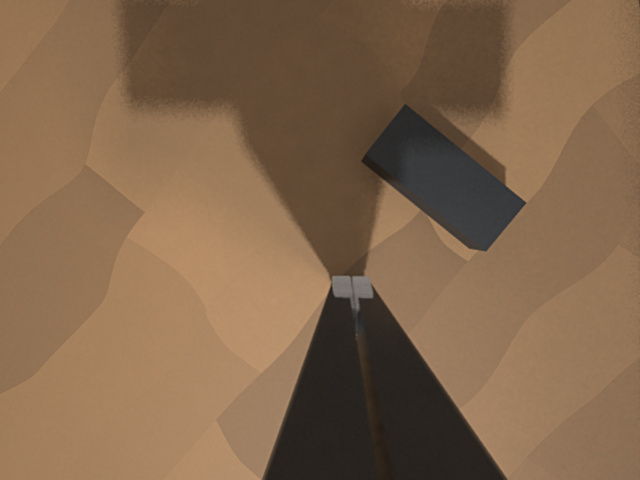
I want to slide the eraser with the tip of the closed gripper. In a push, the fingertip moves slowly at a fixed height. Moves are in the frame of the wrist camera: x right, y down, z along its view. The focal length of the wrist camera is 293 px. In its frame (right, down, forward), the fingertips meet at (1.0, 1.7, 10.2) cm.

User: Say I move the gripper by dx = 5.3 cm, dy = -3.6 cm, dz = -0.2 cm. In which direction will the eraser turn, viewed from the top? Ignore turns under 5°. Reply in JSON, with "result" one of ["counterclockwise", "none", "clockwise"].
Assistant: {"result": "counterclockwise"}
